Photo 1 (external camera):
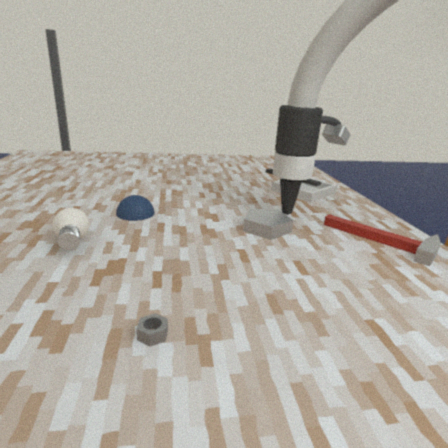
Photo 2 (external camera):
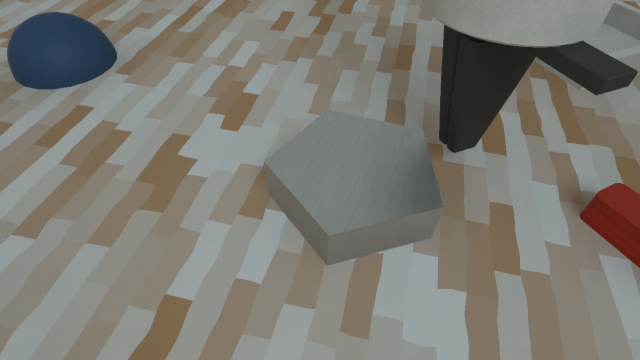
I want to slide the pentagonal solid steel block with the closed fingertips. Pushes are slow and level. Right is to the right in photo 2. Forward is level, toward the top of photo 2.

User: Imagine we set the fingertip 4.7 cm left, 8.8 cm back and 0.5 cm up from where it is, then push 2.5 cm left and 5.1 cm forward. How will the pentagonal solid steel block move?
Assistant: It slides, and turns clockwise by about 25° (seen from above).
